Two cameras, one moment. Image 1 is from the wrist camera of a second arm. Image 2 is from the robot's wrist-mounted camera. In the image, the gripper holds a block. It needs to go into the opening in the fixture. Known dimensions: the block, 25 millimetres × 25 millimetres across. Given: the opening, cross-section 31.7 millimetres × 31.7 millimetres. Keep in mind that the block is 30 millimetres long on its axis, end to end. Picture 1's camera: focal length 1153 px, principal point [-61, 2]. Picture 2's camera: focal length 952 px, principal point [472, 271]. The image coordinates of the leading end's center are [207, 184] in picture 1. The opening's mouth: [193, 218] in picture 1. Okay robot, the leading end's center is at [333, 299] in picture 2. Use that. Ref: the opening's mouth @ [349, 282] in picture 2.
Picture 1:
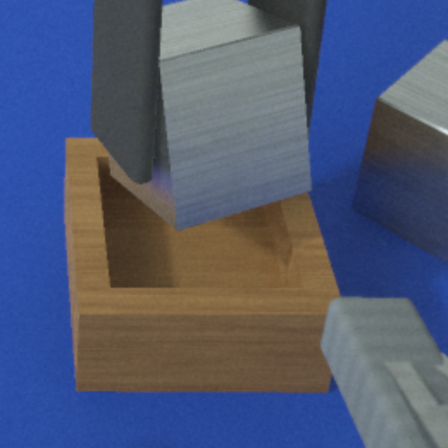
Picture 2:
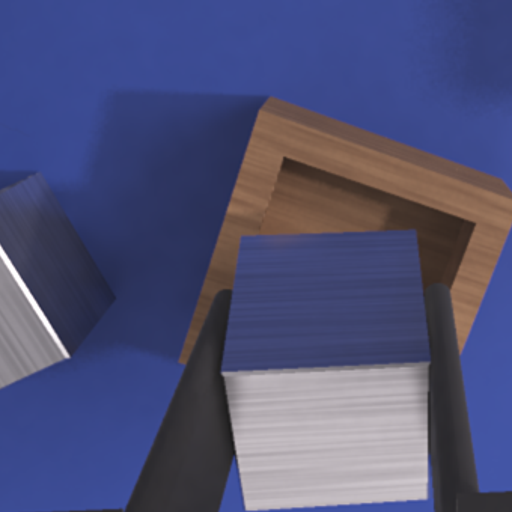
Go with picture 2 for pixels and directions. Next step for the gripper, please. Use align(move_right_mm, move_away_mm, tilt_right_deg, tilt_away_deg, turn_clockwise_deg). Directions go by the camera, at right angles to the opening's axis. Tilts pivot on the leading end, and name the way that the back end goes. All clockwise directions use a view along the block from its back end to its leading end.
align(2.3, -0.6, -1, -20, 21)
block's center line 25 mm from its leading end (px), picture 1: [193, 49]
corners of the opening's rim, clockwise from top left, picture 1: [96, 157], [267, 156], [304, 288], [110, 288]
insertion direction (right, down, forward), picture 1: [0.05, 0.82, 0.58]
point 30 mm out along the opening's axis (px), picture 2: [348, 349]
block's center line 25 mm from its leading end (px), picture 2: [332, 416]
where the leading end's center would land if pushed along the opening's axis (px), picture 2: [334, 285]
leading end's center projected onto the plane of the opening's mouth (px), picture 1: [203, 212]
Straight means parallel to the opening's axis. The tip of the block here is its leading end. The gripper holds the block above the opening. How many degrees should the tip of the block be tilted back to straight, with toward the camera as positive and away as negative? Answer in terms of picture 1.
-17°
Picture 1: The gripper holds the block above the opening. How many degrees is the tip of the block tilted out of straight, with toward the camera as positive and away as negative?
+17°
